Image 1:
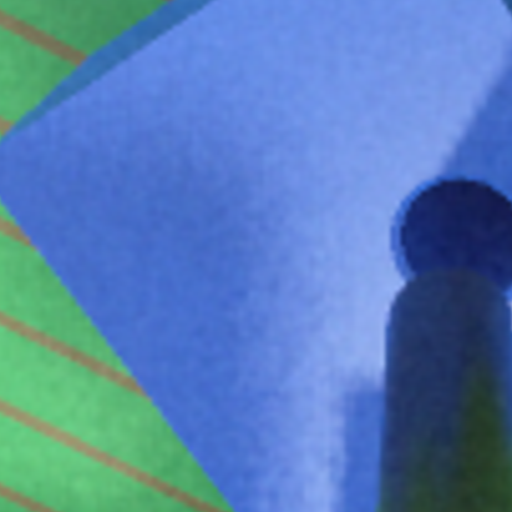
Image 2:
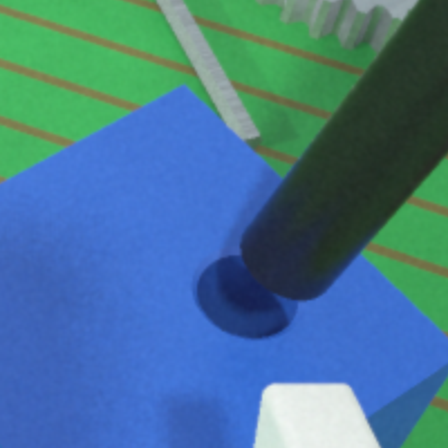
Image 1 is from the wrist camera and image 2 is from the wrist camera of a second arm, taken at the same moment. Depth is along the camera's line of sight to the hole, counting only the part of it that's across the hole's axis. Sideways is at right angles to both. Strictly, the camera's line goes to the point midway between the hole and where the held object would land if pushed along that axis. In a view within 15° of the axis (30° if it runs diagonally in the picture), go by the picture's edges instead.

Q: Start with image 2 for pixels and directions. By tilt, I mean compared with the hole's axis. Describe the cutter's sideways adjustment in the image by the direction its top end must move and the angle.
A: Left, 11°
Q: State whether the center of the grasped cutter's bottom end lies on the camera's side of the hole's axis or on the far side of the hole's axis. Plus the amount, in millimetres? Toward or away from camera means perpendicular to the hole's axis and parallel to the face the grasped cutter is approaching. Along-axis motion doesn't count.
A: camera's side, 2.1 mm
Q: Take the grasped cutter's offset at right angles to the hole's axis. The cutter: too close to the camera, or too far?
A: Too close
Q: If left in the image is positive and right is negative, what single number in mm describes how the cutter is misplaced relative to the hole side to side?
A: -2.3 mm
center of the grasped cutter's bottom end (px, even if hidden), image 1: x=450, y=321
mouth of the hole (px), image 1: x=462, y=245
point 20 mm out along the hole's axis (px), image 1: x=411, y=339
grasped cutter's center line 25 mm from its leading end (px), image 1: x=450, y=460
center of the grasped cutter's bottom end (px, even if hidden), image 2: x=282, y=263
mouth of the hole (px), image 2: x=248, y=291
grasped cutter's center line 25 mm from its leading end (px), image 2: x=399, y=120
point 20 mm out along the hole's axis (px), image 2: x=292, y=186
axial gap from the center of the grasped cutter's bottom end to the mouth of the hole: 9.8 mm
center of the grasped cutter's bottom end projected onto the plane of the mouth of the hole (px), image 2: x=261, y=312
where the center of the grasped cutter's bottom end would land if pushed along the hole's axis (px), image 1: x=474, y=276
